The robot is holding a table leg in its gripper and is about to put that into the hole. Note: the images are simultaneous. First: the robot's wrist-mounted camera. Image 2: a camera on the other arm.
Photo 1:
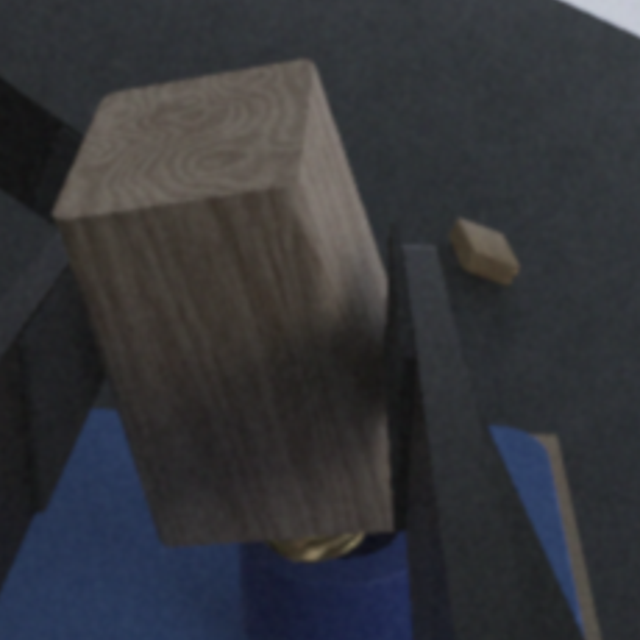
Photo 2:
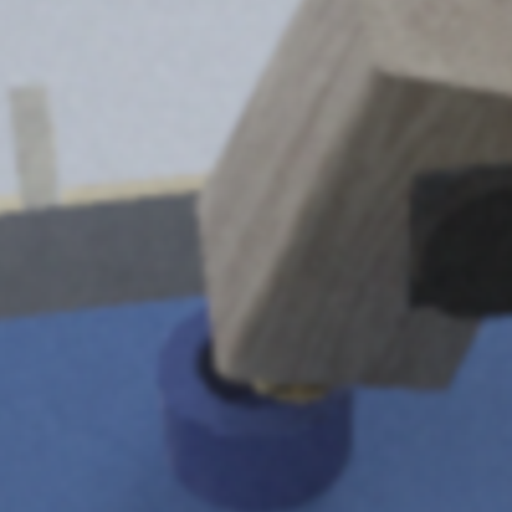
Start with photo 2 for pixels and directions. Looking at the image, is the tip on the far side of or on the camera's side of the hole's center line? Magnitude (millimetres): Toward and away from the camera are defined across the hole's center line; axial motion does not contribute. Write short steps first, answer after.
Photo 2: tip at x=286, y=359, hole at x=256, y=361
Photo 1: tip at x=317, y=517, hole at x=339, y=516
Let g be the gap along the axis, d the offset away from photo 2's camera, and s the offset to the right in photo 2
s ≈ 4.2 mm
In photo 2 it looks 0.2 mm out along the axis: 0.71 g + 0.7 d - 0.01 s = 0.2
In photo 1 it looks -3.0 mm across the axis (right is positive): 0.97 d - 0.23 s = -3.0
Solving: g = 2.4 mm, d = -2.1 mm
Answer: 2.1 mm to the camera's side

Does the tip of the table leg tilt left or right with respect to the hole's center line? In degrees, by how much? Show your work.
Tip at x=286, y=359
50 mm back along its center line: x=419, y=97
If it were straight, that would be at x=291, y=45
The difference has a component of 127.3 px right
At about 8.89 px/mm, that's 127.3 / 8.89 = 14.3 mm
Its back end leans asin(14.3 / 50) = 17° that way, so its tip points left
Answer: 17 deg left

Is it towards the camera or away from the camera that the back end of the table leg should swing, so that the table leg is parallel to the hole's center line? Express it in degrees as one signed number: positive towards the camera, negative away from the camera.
-8
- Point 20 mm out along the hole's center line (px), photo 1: x=338, y=391
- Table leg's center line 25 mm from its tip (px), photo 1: x=274, y=388
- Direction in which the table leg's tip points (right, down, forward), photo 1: [0.24, 0.79, 0.56]
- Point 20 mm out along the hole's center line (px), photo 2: x=255, y=253
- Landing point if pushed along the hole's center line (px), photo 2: x=286, y=371
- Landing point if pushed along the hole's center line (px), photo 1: x=317, y=532

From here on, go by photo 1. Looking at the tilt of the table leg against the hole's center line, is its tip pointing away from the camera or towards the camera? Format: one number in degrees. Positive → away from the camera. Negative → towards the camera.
+15

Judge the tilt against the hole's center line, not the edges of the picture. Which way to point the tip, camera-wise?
Toward the camera.

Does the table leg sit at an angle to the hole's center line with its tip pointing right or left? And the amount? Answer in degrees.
11 deg right
